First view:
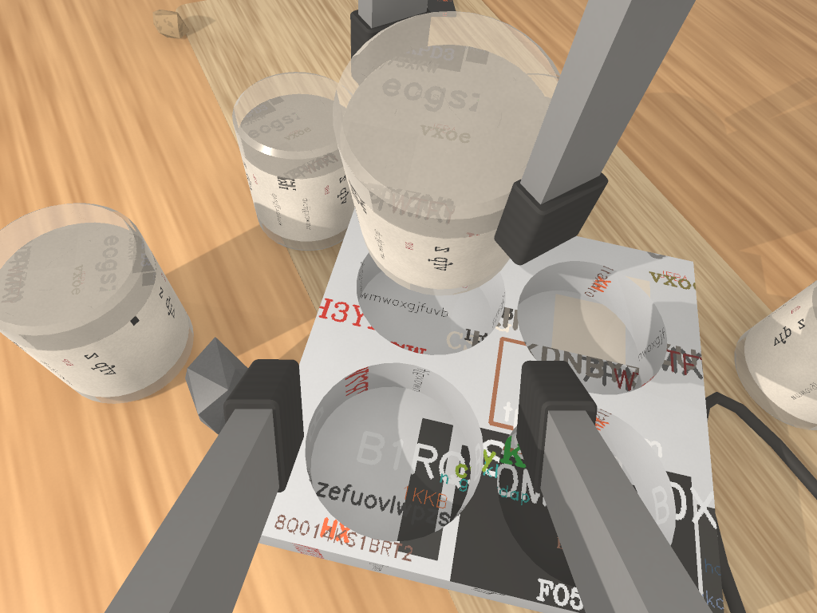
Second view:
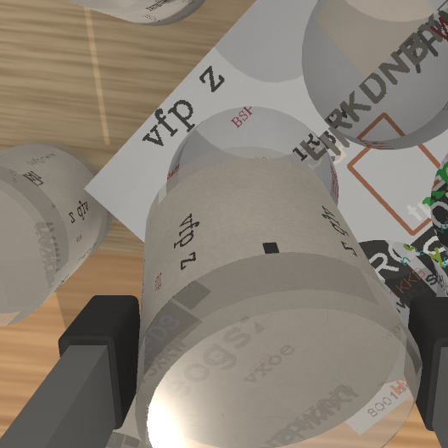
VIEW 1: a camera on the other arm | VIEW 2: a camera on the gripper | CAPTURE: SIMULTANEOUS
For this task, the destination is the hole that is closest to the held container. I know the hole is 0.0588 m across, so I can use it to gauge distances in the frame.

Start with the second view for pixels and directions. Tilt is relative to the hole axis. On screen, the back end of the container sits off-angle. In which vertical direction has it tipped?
Down
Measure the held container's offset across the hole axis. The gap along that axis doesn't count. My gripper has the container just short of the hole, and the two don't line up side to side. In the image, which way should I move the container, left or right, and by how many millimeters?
Right, 1.2 mm
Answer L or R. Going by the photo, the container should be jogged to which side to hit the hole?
R
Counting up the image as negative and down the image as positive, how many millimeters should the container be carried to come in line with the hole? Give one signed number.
-1.3 mm
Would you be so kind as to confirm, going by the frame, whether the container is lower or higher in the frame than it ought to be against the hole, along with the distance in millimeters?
Lower, 1.3 mm
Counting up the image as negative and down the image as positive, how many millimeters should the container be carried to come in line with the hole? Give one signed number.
-1.3 mm
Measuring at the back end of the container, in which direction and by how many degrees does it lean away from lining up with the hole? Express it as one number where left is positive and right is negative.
-10°
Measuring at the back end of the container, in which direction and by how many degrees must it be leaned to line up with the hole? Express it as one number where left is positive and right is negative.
+10°
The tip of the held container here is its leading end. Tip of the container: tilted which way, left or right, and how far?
10° to the left
